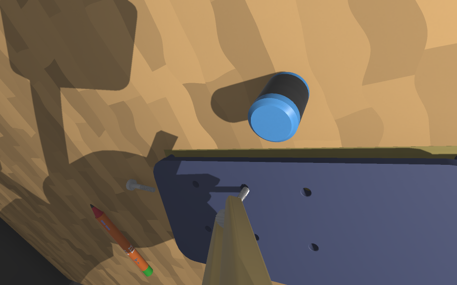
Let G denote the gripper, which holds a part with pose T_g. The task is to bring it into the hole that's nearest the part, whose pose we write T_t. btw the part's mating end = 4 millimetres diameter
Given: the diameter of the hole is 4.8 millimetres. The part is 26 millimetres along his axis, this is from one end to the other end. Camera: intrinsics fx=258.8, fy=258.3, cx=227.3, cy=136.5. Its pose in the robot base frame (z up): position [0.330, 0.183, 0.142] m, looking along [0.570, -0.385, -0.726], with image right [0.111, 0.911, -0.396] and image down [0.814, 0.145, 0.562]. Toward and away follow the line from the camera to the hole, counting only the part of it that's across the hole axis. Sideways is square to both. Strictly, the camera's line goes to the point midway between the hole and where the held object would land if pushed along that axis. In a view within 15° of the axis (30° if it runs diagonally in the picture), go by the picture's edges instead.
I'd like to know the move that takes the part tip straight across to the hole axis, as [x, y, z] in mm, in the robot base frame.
[-0.6, -1.3, -0.2]
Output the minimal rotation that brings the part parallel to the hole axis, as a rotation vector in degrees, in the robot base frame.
[0, -3, 0]
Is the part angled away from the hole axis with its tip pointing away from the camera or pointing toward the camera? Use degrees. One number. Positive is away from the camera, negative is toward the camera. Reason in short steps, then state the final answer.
If it were straight, the part would be seen about 41° from end-on
It's seen about 43° from end-on
Its back end leans 43 - 41 = 2° away from the camera, so its tip points toward the camera
Answer: -2
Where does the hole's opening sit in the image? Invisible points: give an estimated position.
(244, 187)
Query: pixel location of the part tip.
(246, 189)
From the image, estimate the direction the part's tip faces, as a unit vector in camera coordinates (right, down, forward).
[0.45, -0.41, 0.80]
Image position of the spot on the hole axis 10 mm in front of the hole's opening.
(236, 197)
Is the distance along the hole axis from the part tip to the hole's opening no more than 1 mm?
Yes
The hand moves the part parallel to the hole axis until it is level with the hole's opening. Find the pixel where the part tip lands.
(246, 189)
